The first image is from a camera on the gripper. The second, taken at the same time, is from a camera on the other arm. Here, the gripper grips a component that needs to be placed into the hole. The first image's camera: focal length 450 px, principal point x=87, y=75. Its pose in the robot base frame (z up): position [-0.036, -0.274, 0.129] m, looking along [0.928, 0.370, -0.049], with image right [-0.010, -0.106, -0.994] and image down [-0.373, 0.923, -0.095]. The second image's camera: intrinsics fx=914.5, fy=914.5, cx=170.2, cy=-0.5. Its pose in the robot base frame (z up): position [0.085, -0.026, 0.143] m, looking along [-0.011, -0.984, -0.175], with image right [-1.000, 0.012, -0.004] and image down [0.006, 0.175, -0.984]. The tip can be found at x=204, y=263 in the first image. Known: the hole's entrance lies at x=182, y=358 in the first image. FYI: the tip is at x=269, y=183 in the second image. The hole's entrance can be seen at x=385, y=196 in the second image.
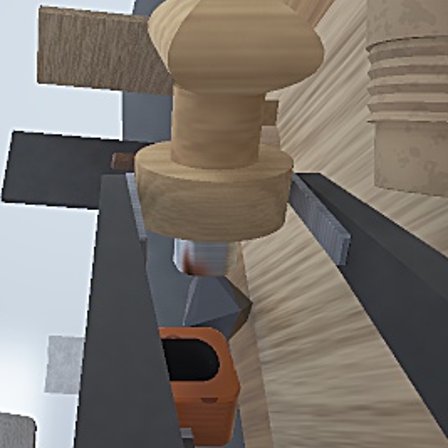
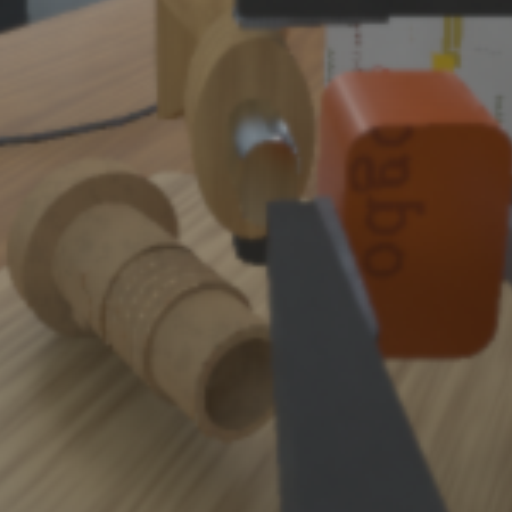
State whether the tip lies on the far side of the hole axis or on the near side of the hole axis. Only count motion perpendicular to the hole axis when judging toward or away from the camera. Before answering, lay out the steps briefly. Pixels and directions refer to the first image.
The first image: tip at x=204, y=263, hole at x=182, y=358
The second image: tip at x=269, y=183, hole at x=385, y=196
Let g be the gap along the axis, d the offset away from the first image's camera, and s the offset to the right in the first image
s ≈ 3.2 mm
In the first image it looks 25.2 mm out along the axis: 0.6 g + 0.8 d - 0.01 s = 25.2
In the second image it looks -17.1 mm across the axis (right is positive): -0.99 d - 0.15 s = -17.1
Solving: g = 19.7 mm, d = 16.8 mm
So: far side

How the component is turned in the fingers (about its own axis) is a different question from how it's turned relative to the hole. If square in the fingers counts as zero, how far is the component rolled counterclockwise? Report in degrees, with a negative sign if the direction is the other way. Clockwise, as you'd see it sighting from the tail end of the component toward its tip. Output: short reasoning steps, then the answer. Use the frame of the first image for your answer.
Across its tip, its midline runs from x=175, y=263 to x=232, y=263
Square in the fingers, that would run from x=175, y=263 to x=232, y=263
So it's rolled about 0°
So: 0

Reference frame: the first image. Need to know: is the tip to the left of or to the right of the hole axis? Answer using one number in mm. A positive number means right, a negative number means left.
3.2

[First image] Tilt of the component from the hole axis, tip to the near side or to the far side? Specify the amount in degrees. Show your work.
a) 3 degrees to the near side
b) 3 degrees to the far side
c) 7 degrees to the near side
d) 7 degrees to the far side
If it were straight, the component would be seen about 47° from end-on
It's seen about 50° from end-on
Its tail end leans 50 - 47 = 3° to the far side, so its tip points to the near side
So: a
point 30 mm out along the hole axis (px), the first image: x=190, y=277
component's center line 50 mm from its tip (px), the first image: x=218, y=106
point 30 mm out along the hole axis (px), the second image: x=346, y=115
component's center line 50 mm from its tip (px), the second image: x=231, y=78
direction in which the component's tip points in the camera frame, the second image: [0.07, 0.29, -0.96]
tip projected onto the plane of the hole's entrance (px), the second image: x=284, y=245
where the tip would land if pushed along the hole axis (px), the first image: x=198, y=312

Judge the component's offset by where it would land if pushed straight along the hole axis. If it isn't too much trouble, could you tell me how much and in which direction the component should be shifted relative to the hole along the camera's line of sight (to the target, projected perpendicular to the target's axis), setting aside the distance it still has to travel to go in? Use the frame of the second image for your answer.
2.6 mm toward the camera

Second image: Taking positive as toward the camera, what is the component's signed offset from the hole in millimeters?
-2.6 mm

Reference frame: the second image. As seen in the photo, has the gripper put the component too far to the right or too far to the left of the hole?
It has put it too far to the left.

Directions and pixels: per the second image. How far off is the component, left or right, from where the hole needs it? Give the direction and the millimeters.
16.9 mm left
